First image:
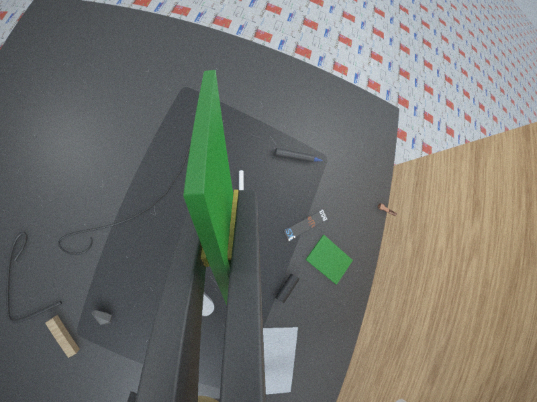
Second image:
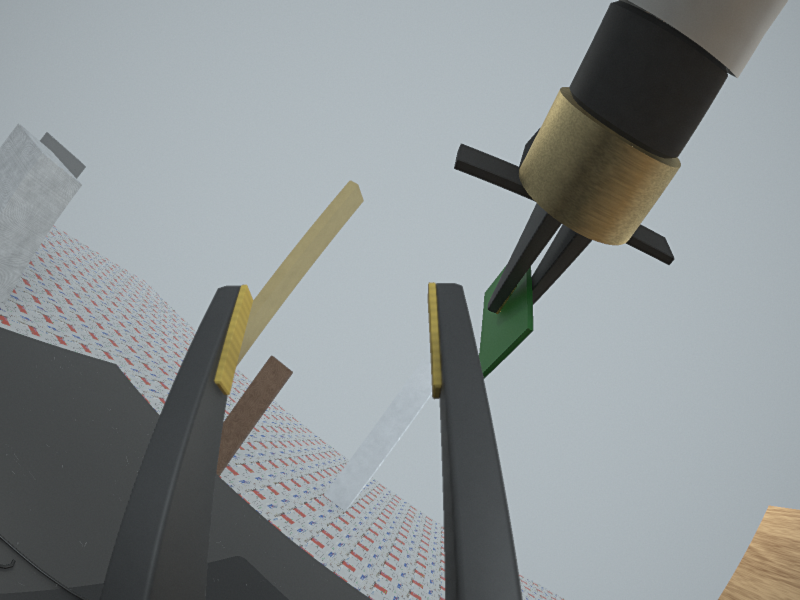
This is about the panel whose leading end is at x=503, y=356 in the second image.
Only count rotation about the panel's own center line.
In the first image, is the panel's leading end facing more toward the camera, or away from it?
away
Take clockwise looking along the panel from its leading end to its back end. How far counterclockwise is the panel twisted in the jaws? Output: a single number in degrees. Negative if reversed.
-5.8
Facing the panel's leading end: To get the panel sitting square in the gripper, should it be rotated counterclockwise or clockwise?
counterclockwise
